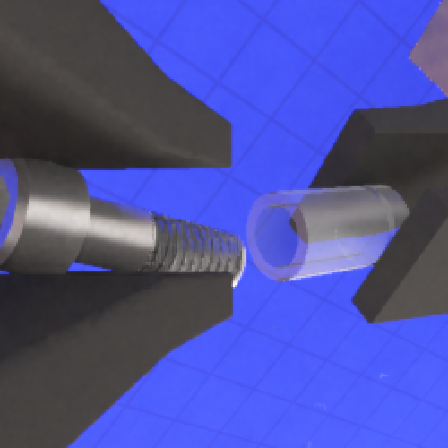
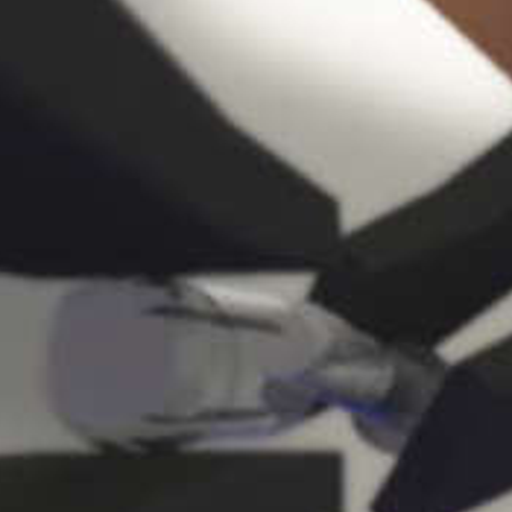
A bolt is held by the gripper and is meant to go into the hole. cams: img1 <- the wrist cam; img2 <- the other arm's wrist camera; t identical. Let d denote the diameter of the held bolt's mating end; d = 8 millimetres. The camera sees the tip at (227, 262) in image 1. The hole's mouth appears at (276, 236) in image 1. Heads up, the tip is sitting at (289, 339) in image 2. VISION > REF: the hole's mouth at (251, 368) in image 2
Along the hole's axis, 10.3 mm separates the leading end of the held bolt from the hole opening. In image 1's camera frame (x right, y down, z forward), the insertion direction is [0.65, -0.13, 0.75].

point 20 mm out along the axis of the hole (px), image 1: (154, 251)
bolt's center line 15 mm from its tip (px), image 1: (124, 238)
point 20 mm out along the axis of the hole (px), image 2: (331, 372)
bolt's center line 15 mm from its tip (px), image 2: (365, 379)
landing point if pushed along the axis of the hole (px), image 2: (244, 334)
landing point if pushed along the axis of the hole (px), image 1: (286, 254)

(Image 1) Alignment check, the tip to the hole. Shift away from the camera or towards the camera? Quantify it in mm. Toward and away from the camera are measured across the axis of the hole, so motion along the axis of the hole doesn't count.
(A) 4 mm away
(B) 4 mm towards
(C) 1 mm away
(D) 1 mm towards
C

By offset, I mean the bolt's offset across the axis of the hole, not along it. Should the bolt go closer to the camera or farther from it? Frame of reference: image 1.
Farther

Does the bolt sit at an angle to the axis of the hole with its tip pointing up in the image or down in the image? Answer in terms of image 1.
down

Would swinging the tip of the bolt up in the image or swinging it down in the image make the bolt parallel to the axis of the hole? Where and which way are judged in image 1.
up

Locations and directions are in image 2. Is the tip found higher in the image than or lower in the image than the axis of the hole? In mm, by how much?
3 mm higher

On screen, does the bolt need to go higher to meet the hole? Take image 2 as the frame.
No

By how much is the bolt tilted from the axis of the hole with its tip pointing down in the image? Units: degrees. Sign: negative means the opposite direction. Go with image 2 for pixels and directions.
-13

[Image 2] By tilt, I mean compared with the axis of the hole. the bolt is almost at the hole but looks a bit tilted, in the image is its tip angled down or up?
its tip is angled up.
